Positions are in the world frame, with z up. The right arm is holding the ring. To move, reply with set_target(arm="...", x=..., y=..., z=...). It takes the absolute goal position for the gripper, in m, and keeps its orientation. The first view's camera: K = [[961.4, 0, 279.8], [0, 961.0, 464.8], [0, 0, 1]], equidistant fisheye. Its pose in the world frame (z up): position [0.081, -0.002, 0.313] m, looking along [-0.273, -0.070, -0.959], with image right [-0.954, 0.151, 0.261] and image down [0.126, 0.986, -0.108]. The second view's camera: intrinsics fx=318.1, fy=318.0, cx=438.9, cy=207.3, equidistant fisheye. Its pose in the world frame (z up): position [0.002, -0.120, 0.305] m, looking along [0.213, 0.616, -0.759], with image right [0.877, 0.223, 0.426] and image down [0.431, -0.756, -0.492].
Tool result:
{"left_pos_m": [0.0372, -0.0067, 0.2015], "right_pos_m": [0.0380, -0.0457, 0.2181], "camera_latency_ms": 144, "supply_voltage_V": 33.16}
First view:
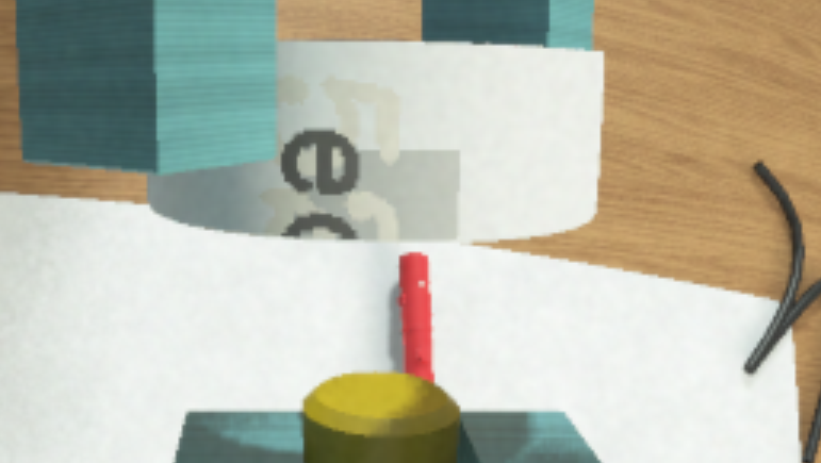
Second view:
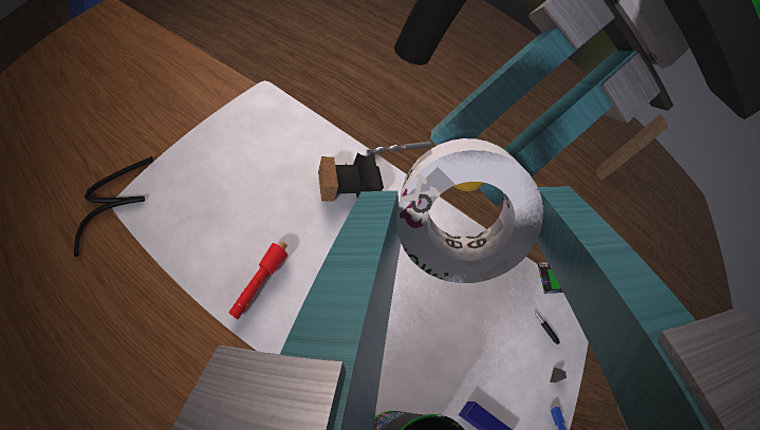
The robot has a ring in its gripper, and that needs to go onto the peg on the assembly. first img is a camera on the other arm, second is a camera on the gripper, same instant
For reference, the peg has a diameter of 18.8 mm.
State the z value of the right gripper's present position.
0.2181
